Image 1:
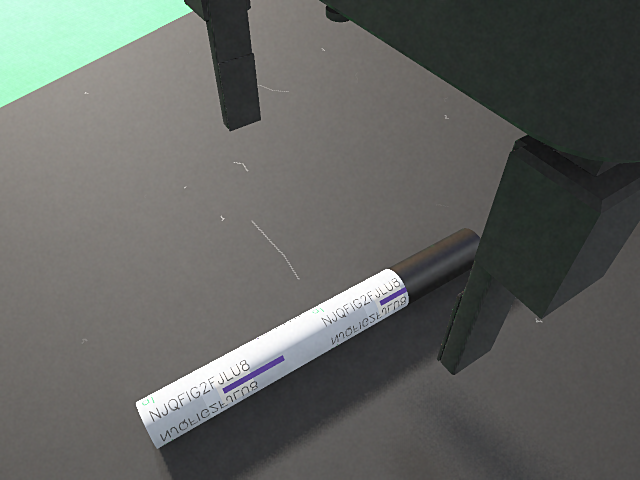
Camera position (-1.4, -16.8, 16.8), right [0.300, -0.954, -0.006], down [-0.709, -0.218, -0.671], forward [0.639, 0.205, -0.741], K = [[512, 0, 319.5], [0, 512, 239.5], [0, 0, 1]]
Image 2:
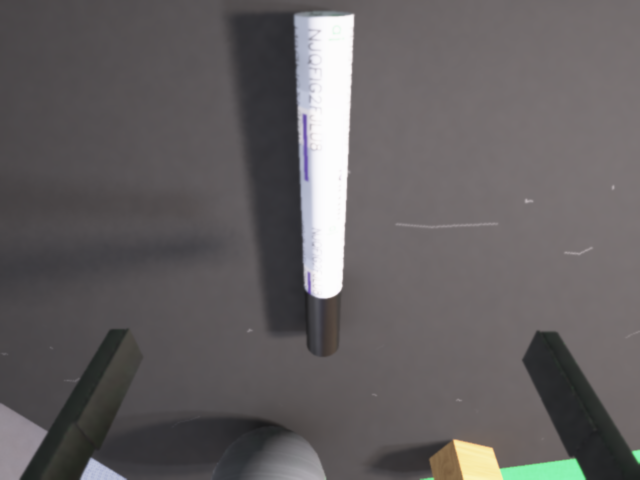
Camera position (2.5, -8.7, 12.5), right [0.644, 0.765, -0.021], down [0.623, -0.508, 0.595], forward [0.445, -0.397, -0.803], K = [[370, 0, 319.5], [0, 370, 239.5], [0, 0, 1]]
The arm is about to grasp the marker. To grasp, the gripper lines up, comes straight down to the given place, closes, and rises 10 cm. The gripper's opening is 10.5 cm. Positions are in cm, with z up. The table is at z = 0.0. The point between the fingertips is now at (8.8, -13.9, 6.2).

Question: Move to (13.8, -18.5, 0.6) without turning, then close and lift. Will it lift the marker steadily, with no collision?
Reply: Yes.
